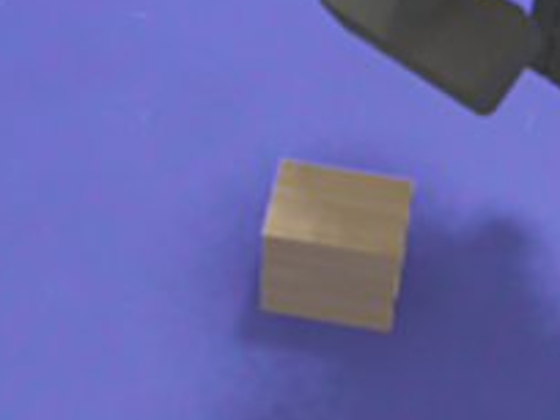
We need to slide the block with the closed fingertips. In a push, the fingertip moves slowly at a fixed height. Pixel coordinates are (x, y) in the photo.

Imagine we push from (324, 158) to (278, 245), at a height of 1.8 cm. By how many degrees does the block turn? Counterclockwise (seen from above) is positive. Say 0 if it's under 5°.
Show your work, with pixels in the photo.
In the photo, it goes mostly down.
The center of mass is at (335, 245). Projected to the push's height, it's at (335, 252).
The push's line passes left of the center of mass.
Pushing down, left of the center of mass, turns it counterclockwise.
Answer: 52
